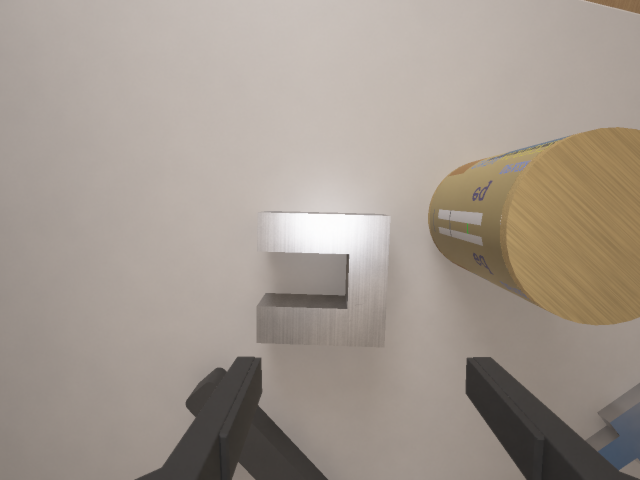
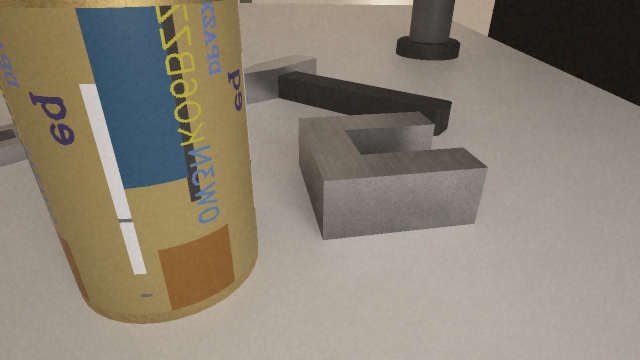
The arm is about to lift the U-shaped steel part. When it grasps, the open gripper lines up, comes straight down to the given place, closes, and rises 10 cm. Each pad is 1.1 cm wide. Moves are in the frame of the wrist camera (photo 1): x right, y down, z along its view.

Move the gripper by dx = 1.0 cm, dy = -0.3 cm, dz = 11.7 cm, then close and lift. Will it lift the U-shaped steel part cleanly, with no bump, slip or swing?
No

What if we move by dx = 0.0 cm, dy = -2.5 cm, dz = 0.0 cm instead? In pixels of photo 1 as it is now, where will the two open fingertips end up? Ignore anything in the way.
(262, 293) and (465, 292)

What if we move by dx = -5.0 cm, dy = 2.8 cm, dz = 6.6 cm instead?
(180, 381) and (308, 382)

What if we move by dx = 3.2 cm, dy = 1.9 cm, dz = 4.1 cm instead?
(353, 383) and (503, 384)

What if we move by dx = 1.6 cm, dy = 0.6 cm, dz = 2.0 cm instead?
(315, 371) and (489, 372)

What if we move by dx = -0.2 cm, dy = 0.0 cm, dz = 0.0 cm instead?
(256, 374) and (459, 375)

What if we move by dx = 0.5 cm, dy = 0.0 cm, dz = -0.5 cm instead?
(275, 381) and (488, 381)

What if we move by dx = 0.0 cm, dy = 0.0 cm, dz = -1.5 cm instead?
(253, 394) and (487, 395)

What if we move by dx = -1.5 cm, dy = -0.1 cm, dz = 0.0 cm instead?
(212, 369) and (414, 370)
